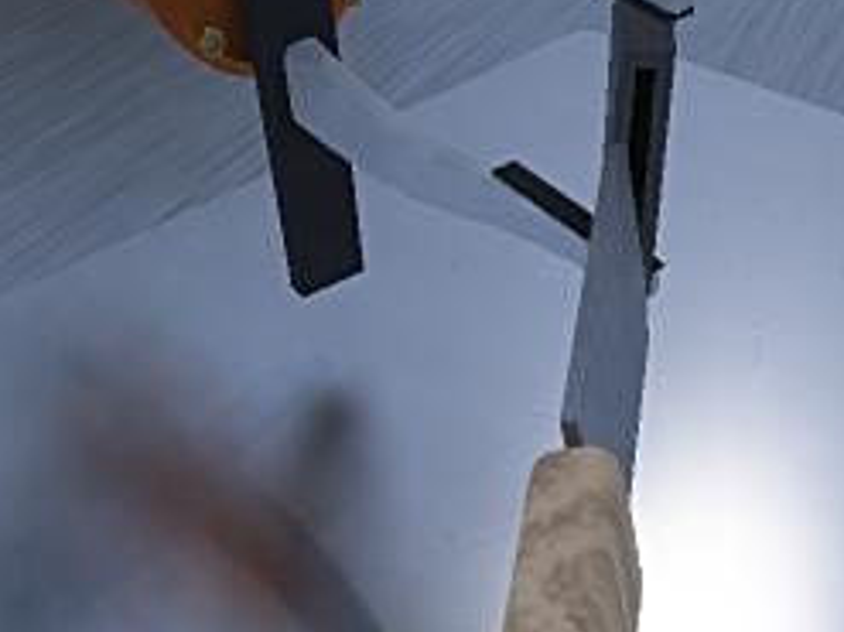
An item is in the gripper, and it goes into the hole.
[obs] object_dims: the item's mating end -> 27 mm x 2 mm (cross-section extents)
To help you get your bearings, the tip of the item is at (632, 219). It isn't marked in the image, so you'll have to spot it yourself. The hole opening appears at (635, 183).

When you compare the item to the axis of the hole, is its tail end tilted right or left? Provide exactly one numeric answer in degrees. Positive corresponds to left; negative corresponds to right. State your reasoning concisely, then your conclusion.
Tip at (632, 219)
50 mm back along its center line: (602, 442)
If it were straight, that would be at (635, 444)
The difference has a component of 32.9 px left
At about 7.86 px/mm, that's 32.9 / 7.86 = 4.2 mm
Its tail end leans asin(4.2 / 50) = 5° that way, so its tip points right
Final answer: 5

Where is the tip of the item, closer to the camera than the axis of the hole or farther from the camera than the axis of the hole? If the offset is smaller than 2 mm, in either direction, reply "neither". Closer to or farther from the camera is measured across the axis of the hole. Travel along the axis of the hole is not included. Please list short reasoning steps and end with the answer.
Tip at (632, 219), hole at (635, 183)
Gap along the axis ≈ 2.5 mm
Pushed straight in, it lands at (632, 210)
Its miss has a component of 26.1 px farther from the camera
Scale that way ≈ 7.41 px/mm
Offset = 26.1 / 7.41 = 3.5 mm
Final answer: Farther

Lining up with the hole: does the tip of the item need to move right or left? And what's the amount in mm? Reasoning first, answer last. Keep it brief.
Tip at (632, 219), hole at (635, 183)
Gap along the axis ≈ 2.5 mm
Pushed straight in, it lands at (632, 210)
Its miss has a component of 3.4 px left
Scale that way ≈ 6.82 px/mm
Offset = 3.4 / 6.82 = 0.5 mm
Final answer: Right, 0.5 mm

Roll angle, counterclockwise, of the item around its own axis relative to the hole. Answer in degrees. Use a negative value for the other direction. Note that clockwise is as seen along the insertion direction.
14
